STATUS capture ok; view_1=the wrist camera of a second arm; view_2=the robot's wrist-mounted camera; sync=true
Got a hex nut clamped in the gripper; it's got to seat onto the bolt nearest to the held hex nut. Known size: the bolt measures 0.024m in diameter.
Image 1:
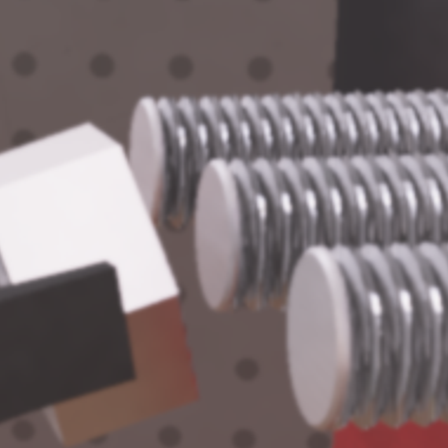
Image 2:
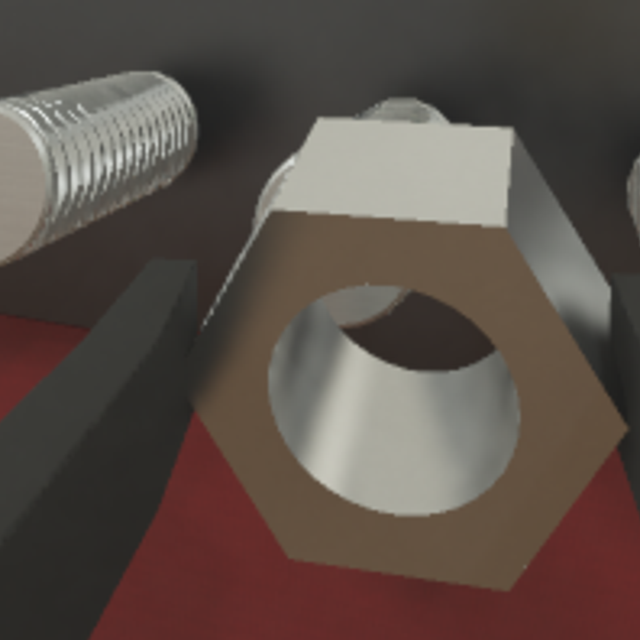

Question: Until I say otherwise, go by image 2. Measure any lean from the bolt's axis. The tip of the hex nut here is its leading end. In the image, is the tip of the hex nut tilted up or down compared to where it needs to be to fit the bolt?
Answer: up
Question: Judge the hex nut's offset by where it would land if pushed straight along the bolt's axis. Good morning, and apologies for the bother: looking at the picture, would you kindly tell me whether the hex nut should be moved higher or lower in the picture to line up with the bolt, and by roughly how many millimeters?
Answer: Higher, by 0.7 mm
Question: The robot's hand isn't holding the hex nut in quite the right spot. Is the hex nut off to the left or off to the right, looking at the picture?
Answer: It's off to the right.
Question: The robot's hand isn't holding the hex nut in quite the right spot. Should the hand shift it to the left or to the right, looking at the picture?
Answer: It should shift it to the left.
